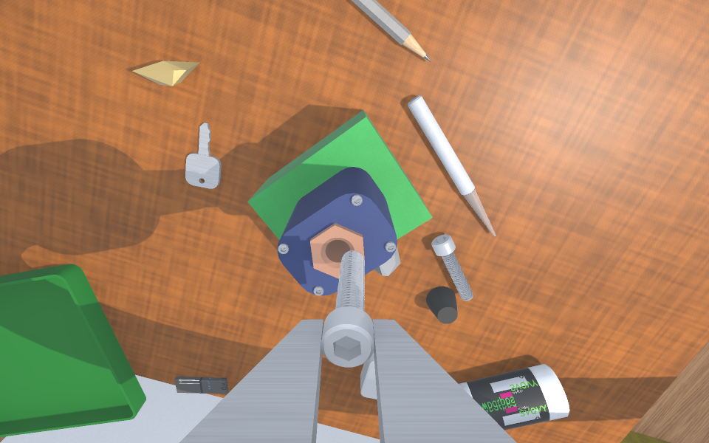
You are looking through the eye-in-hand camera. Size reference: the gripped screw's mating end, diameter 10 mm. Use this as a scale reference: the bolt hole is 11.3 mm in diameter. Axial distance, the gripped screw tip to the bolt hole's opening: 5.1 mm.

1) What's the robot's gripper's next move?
Shift the gripped screw 6.7 mm left and 0.6 mm to the near side. Then guide it straight in.
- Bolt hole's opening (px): x=337, y=253
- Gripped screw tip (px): x=352, y=260
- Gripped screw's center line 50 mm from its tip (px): x=348, y=336
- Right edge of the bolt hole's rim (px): x=350, y=253
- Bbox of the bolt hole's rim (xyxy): [325, 241, 350, 264]
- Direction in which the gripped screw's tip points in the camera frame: [0.04, -0.35, 0.94]
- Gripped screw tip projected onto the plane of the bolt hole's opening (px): x=352, y=255
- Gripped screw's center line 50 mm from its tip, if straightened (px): x=353, y=336
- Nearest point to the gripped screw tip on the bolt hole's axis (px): x=337, y=258
